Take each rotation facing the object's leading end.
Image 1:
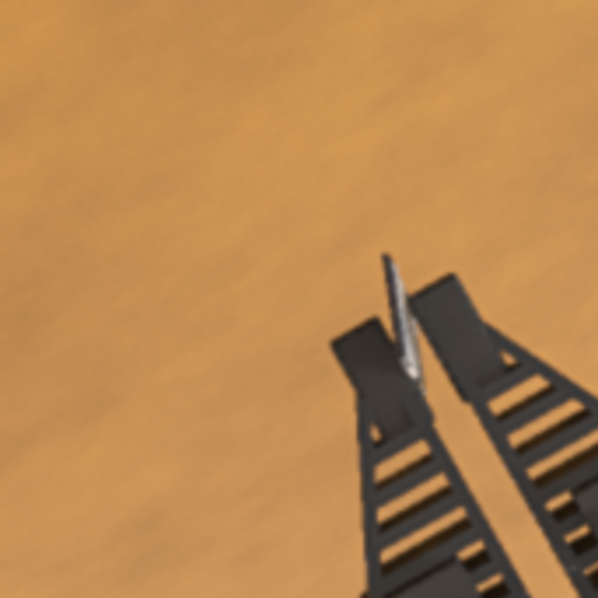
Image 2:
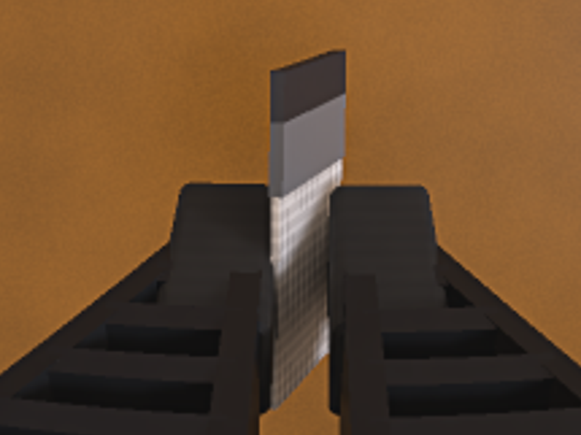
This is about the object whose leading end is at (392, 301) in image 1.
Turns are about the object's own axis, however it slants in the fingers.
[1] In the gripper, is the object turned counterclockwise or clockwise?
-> Clockwise
